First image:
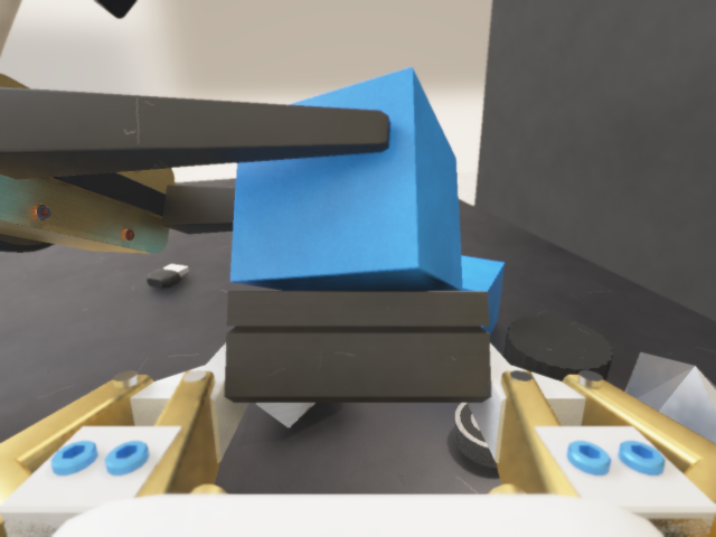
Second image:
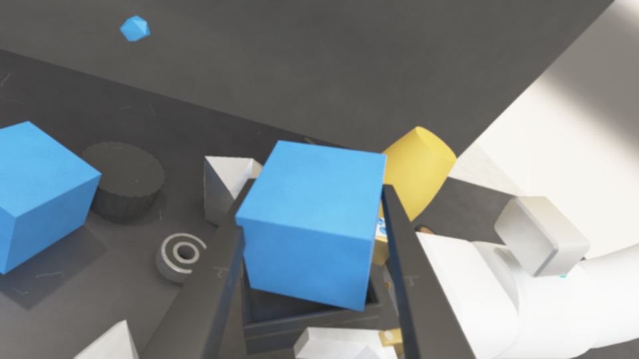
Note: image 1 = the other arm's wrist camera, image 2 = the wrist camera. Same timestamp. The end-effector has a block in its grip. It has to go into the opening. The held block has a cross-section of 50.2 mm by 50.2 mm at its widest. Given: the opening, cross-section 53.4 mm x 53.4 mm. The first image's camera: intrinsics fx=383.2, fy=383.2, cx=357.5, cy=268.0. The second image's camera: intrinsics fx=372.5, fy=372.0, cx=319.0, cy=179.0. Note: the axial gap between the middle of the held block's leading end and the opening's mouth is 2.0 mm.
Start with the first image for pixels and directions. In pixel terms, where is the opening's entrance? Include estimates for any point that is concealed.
(357, 295)
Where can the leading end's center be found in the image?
(358, 287)
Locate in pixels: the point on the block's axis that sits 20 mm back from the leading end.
(358, 221)
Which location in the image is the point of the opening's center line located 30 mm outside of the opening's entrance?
(357, 201)
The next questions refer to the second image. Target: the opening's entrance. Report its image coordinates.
(303, 259)
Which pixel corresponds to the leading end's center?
(319, 254)
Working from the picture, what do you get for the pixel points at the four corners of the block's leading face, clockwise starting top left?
(285, 210), (377, 225), (362, 311), (251, 287)
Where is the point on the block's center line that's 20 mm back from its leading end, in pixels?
(318, 226)
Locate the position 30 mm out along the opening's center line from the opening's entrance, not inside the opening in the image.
(304, 215)
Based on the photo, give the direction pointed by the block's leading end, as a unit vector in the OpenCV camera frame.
[0.01, 0.76, 0.65]
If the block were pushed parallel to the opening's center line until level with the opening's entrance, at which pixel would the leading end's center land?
(318, 257)
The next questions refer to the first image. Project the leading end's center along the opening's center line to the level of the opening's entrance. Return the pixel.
(358, 294)
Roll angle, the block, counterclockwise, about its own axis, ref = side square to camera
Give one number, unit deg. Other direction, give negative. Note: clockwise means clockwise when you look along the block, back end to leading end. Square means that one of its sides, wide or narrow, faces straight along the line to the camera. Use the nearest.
-25
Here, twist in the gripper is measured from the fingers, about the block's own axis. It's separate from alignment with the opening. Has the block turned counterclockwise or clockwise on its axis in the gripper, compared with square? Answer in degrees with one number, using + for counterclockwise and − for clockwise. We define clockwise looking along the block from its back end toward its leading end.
-12
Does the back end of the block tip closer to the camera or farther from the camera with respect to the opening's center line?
Farther
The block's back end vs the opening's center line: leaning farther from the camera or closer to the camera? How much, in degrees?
3° farther
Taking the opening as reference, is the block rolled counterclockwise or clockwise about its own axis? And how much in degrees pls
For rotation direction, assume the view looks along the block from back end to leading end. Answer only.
25° clockwise
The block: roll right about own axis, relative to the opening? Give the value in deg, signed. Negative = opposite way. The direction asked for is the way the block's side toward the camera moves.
-25
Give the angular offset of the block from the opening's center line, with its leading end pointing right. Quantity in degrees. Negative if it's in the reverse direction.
0
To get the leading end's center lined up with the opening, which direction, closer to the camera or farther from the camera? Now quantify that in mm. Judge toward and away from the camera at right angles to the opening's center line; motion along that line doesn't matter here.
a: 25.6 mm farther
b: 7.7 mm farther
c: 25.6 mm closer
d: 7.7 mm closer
b
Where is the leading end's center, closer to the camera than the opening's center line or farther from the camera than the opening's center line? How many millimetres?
7.7 mm closer
